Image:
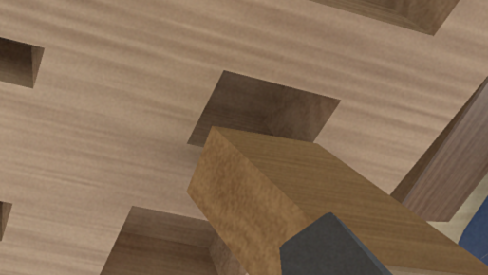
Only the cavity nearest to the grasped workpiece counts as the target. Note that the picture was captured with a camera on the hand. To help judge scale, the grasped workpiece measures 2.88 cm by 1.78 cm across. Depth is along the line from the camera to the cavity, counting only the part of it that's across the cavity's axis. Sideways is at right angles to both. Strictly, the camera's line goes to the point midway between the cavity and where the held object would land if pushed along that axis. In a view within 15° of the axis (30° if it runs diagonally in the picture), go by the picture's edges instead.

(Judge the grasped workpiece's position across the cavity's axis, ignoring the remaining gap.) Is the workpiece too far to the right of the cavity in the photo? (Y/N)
N
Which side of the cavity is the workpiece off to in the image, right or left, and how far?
Left, 7.7 mm
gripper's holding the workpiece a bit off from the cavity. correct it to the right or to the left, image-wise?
to the right
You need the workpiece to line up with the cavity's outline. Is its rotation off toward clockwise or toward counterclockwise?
It's off toward counterclockwise.
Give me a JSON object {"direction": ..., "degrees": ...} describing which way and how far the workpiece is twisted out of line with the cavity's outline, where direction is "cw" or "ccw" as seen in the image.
{"direction": "ccw", "degrees": 2}
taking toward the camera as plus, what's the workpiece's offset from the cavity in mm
-5.5 mm
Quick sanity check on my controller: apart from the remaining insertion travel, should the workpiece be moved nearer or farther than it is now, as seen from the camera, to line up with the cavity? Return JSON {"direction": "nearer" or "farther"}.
{"direction": "nearer"}
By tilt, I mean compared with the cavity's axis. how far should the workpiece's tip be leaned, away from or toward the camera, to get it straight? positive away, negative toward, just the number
-3°
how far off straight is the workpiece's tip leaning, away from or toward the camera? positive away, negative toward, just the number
+3°
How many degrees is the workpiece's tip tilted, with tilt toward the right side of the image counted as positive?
-10°
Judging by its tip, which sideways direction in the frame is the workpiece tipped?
Left
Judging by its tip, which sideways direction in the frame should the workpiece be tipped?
Right
